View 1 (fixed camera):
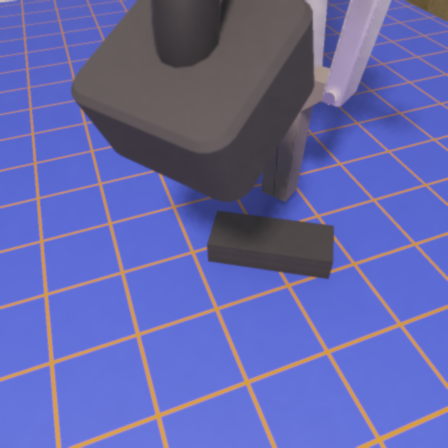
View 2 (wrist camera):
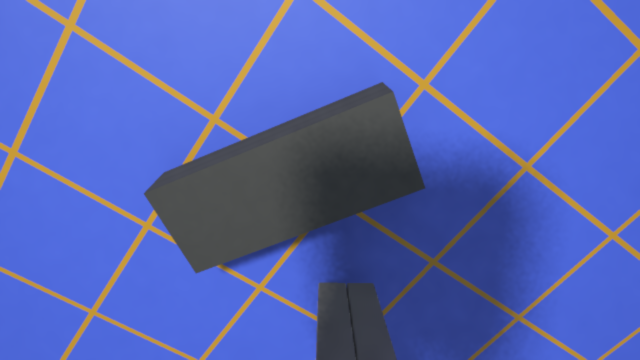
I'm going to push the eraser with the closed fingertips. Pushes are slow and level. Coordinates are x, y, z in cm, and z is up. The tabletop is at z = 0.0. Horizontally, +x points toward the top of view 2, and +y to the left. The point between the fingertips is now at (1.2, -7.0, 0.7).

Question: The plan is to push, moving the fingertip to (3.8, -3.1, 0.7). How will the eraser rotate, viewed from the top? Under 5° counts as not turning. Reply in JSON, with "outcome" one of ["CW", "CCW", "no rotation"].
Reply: {"outcome": "CW"}

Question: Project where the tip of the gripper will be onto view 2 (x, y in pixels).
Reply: (160, 206)

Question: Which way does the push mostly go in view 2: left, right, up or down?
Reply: left

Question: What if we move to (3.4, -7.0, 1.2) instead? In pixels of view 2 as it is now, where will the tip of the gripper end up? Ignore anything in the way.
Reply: (349, 229)
